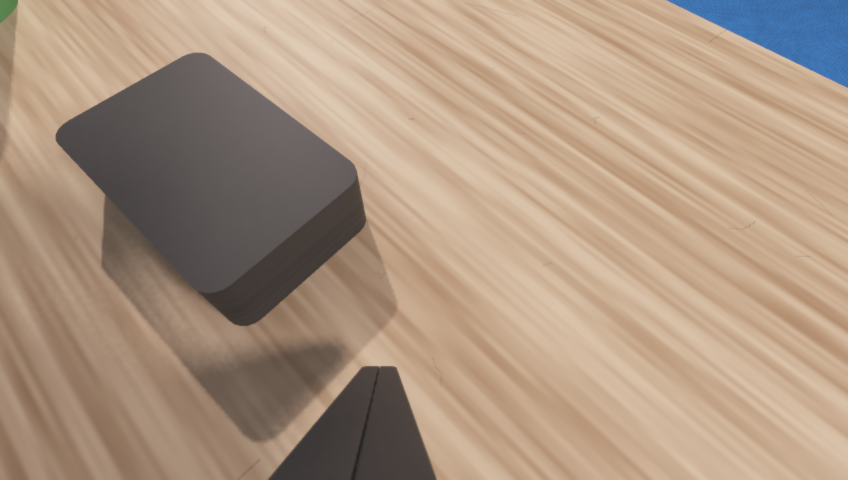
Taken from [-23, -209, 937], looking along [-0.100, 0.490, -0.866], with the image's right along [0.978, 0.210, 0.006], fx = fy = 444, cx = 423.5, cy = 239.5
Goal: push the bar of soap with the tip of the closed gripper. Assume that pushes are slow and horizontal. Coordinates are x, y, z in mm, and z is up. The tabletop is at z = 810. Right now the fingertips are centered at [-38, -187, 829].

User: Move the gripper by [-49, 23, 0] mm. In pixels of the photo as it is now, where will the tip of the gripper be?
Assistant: [228, 251]

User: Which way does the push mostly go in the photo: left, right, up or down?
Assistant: left

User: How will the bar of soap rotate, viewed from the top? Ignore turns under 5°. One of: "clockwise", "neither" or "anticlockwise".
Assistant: clockwise
